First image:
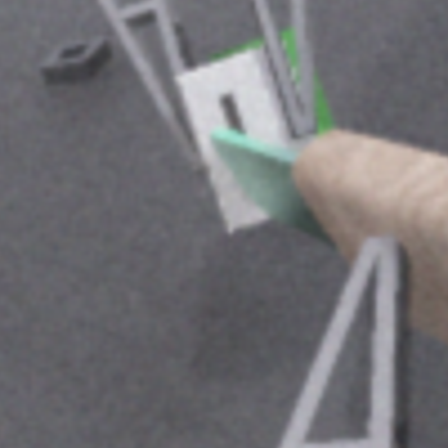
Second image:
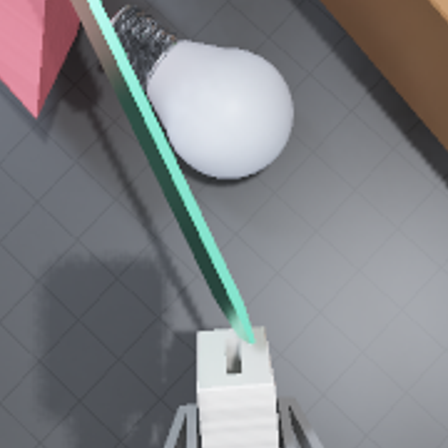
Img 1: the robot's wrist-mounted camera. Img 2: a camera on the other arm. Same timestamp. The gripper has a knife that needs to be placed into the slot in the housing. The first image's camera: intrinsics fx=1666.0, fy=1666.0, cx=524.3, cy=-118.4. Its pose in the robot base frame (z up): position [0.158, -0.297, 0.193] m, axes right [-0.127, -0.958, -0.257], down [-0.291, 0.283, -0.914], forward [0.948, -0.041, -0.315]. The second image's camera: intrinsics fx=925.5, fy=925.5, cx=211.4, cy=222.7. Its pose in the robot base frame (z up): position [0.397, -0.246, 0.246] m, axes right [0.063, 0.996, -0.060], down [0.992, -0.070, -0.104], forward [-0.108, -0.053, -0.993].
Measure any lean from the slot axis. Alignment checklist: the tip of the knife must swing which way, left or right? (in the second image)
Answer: left

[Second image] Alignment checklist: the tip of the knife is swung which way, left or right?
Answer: right

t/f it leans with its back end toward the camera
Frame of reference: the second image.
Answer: false

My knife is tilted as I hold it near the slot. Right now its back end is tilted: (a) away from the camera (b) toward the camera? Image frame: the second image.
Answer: a

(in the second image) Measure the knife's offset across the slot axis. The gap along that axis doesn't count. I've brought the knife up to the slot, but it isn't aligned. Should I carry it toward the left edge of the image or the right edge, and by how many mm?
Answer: The left edge, 2.6 mm

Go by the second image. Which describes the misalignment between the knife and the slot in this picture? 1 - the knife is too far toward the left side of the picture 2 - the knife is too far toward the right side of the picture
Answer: 2

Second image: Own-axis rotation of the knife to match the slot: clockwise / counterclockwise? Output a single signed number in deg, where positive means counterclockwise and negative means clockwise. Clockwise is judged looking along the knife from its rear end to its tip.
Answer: -16

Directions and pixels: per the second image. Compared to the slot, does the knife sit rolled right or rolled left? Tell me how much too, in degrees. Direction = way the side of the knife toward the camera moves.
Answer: 16 deg right

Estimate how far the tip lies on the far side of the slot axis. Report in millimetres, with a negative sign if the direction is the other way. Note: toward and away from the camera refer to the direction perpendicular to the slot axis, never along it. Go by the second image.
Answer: 2.8

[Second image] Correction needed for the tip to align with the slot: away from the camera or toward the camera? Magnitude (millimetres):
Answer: 2.8 mm toward
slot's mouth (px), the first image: (240, 142)
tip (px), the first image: (229, 165)
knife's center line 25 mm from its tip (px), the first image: (269, 181)
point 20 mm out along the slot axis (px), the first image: (221, 156)
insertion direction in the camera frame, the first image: [-0.03, 0.05, 1.00]
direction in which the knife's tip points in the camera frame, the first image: [-0.39, 0.06, 0.92]
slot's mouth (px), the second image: (233, 355)
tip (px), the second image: (246, 339)
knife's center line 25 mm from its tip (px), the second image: (186, 212)
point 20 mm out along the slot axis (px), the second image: (224, 245)
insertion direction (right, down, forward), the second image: [0.08, 0.96, 0.25]
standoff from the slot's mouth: 1.5 mm
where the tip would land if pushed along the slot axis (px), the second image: (247, 347)
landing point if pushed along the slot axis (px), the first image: (230, 164)

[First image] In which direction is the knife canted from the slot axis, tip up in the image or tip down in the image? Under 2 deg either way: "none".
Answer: none
